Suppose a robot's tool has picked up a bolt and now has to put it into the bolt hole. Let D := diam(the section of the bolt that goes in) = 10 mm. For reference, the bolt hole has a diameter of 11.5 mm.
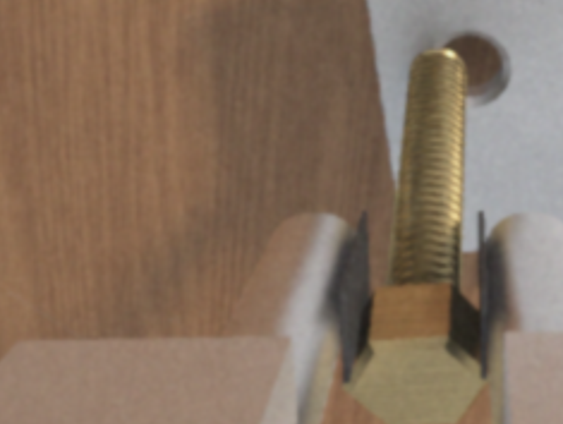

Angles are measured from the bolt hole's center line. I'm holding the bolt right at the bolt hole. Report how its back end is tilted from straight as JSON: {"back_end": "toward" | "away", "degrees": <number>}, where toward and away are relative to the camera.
{"back_end": "away", "degrees": 9.6}
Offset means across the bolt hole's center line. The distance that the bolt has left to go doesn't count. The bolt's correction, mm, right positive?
5.3 mm
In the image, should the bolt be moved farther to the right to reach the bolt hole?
Yes
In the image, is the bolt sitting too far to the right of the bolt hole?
No
